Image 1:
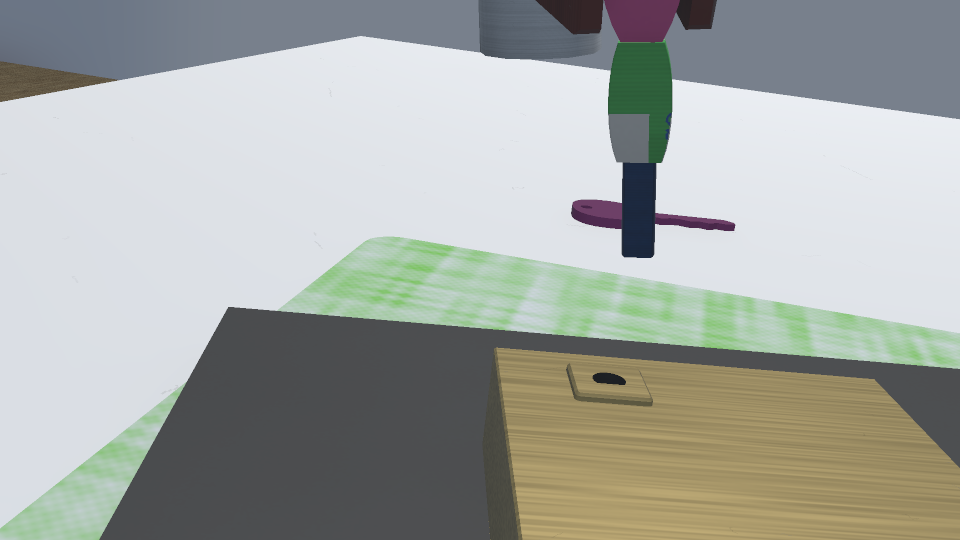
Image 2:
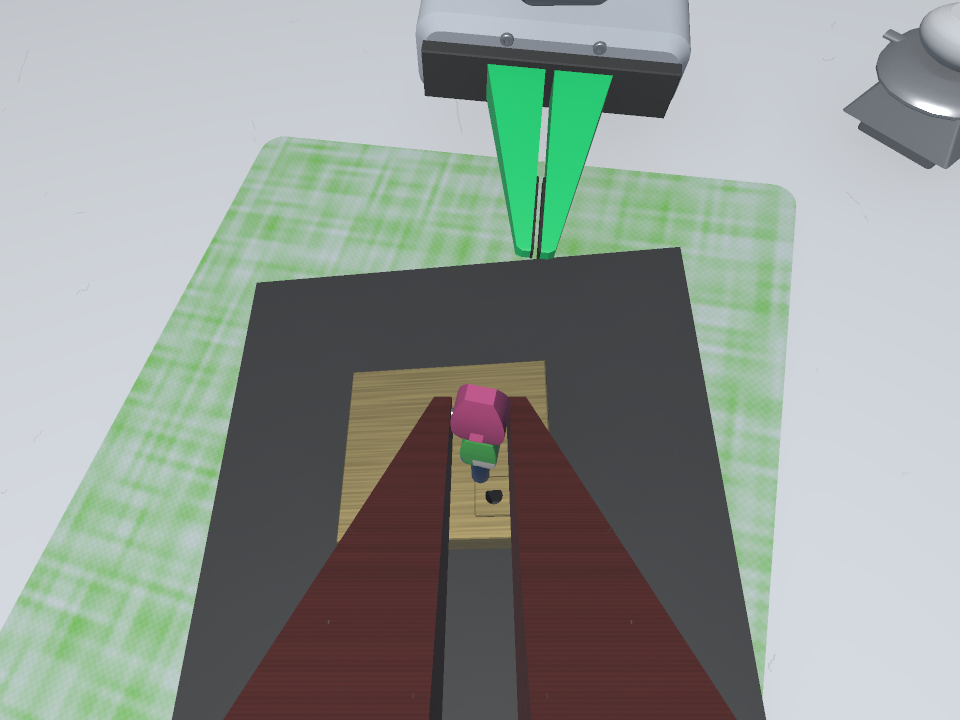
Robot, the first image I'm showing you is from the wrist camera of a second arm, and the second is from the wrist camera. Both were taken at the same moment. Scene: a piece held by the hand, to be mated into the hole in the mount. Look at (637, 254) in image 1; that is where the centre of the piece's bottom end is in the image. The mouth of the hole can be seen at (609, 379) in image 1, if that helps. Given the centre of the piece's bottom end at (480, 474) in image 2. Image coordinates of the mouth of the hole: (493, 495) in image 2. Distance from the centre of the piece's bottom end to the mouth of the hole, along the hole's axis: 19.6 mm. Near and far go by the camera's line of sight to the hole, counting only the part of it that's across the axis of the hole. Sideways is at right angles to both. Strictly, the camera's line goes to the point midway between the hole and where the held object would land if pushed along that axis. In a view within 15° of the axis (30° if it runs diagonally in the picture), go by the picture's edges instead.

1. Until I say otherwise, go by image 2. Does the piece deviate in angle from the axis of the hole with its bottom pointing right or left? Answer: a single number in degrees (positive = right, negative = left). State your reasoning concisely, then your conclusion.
Bottom at (480, 474)
50 mm back along its center line: (480, 395)
If it were straight, that would be at (441, 399)
The difference has a component of 36.9 px right
At about 5.59 px/mm, that's 36.9 / 5.59 = 6.6 mm
Its top leans asin(6.6 / 50) = 8° that way, so its bottom points left
Answer: -8
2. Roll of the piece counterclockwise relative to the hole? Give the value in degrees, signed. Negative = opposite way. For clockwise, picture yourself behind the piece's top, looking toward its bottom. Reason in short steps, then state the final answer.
Across its bottom, its midline runs from (471, 472) to (489, 476)
Matched to the hole, that would run from (471, 474) to (489, 474)
So it's rolled about 12° clockwise
Answer: -12
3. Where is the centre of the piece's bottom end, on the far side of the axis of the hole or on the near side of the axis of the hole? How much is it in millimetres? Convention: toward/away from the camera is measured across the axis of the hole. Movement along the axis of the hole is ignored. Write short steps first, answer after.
Image 2: bottom at (480, 474), hole at (493, 495)
Image 1: bottom at (637, 254), hole at (609, 379)
Let g be the gap along the axis, d the offset away from image 2's camera, and s the offset to the right in image 2
s ≈ -0.6 mm
In image 2 it looks 6.1 mm out along the axis: 0.26 g + 0.97 d + 0.01 s = 6.1
In image 1 it looks 17.8 mm out along the axis: 0.92 g - 0.31 d - 0.25 s = 17.8
Solving: g = 19.5 mm, d = 1.1 mm
Answer: Far side, 1.1 mm
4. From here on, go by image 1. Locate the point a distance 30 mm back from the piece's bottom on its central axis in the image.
(641, 36)
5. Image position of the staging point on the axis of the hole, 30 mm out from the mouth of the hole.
(641, 180)
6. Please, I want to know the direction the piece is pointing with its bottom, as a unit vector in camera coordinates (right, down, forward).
[0.04, 0.94, 0.33]
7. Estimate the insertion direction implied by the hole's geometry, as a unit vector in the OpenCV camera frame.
[-0.11, 0.94, 0.32]
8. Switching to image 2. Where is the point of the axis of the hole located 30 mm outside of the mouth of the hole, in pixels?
(478, 465)
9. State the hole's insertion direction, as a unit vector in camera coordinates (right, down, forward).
[0.14, 0.44, 0.89]
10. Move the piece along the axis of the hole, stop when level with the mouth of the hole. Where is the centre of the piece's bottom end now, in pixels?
(490, 493)
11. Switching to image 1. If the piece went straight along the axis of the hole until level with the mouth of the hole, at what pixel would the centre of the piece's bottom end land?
(616, 382)
